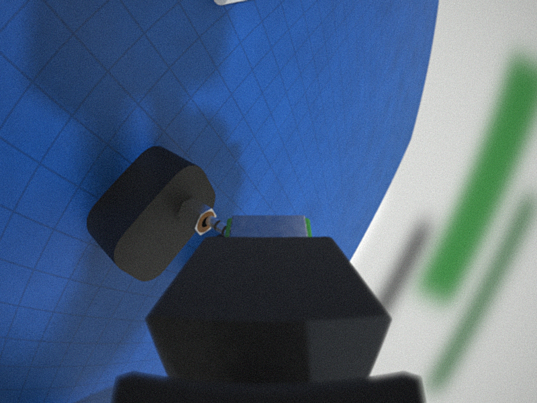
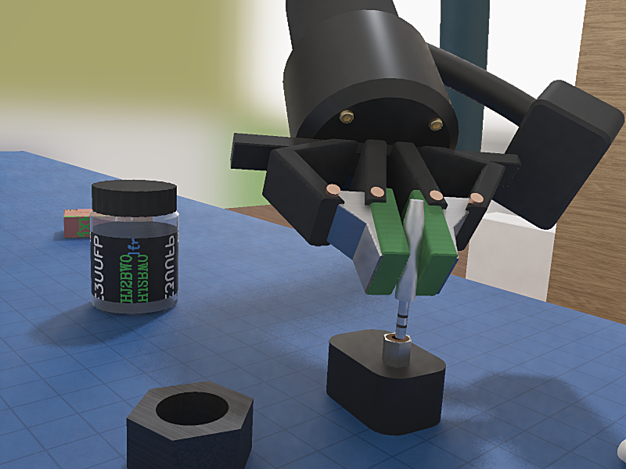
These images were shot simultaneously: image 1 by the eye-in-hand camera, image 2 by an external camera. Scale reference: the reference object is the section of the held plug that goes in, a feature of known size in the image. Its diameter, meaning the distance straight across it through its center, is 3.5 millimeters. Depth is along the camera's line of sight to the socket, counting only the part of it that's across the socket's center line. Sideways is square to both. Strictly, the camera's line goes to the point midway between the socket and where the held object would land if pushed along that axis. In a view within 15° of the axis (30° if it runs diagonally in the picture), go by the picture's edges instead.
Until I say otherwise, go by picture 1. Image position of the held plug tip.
[208, 219]

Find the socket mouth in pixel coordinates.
[205, 222]

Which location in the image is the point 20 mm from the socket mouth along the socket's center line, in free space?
[253, 252]

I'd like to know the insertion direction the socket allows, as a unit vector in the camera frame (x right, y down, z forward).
[-0.80, -0.43, 0.42]

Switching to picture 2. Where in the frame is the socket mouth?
[397, 337]

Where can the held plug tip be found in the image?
[400, 338]

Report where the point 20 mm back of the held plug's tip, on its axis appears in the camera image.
[406, 281]

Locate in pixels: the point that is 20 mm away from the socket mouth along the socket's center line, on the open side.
[402, 280]

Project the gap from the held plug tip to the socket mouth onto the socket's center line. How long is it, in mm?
0 mm

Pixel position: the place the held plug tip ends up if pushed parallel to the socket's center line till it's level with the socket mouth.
[399, 338]

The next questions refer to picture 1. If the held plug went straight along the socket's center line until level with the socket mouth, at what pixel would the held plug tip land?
[207, 219]

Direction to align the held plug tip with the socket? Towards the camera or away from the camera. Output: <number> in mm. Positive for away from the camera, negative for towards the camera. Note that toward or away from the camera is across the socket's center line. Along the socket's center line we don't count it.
0

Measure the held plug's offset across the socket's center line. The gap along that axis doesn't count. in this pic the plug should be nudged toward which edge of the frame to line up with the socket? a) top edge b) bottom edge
b

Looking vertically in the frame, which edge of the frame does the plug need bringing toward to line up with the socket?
The bottom edge
